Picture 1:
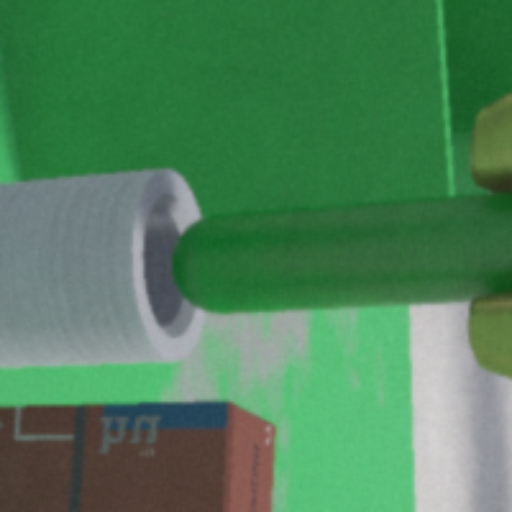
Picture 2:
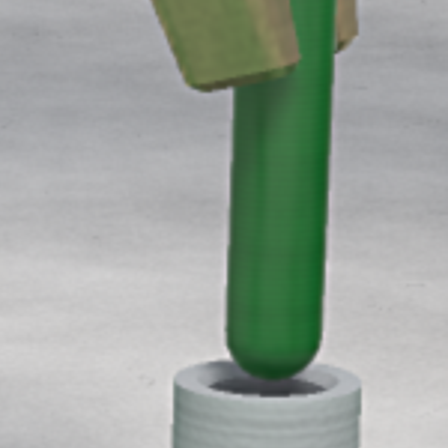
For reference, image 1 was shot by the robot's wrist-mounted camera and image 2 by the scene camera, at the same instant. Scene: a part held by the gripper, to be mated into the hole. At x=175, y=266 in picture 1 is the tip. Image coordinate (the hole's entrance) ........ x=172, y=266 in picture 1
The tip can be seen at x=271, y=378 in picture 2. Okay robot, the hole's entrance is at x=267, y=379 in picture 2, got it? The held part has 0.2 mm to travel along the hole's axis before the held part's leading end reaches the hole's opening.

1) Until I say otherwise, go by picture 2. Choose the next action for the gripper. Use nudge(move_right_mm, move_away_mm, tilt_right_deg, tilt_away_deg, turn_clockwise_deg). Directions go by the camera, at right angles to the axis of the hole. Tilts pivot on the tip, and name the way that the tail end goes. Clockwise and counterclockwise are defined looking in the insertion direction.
nudge(-0.4, 0.2, 0, 0, 0)
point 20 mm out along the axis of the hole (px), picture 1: x=402, y=251
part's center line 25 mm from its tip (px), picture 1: x=467, y=248
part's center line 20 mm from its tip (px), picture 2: x=280, y=152
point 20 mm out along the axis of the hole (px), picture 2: x=276, y=153
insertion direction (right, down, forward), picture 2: [0.02, 0.96, 0.29]
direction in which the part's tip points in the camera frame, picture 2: [0.02, 0.96, 0.29]
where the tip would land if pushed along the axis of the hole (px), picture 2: x=271, y=380
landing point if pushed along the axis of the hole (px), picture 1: x=174, y=266
